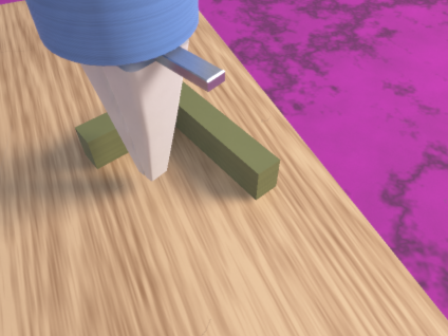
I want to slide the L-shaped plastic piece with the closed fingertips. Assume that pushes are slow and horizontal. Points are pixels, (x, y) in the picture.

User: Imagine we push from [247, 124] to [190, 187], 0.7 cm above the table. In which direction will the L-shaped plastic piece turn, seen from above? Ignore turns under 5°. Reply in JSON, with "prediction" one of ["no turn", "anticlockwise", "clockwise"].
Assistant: {"prediction": "clockwise"}
